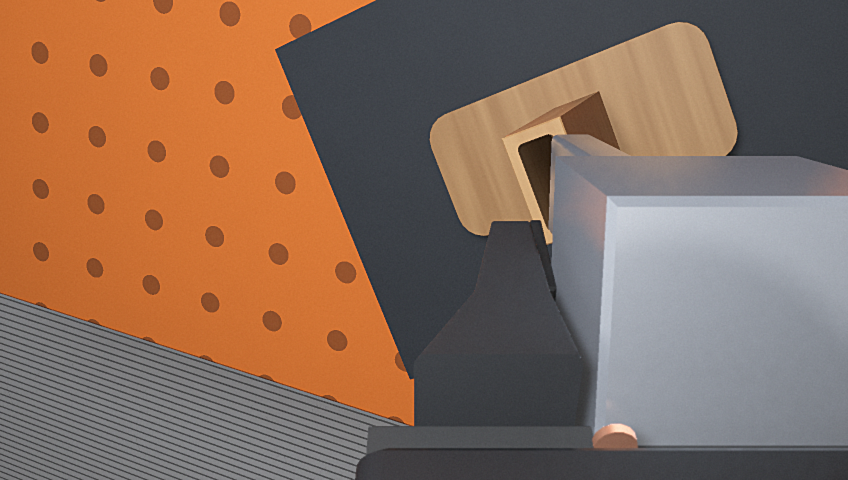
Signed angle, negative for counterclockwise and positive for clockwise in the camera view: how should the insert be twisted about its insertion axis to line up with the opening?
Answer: -22°
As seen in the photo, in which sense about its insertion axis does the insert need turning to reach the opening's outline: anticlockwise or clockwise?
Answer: anticlockwise
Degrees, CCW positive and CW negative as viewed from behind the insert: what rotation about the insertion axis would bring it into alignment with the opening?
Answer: 22°
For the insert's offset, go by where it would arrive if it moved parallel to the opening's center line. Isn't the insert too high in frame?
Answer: Yes
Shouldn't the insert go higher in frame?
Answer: No
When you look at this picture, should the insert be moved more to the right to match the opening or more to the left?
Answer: left
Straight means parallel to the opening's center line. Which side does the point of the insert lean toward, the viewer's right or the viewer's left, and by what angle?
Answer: The viewer's left, 19°
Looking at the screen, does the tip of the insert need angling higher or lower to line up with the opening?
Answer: Higher
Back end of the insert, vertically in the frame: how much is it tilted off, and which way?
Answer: 2°, up
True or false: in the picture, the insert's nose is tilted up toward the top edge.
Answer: False
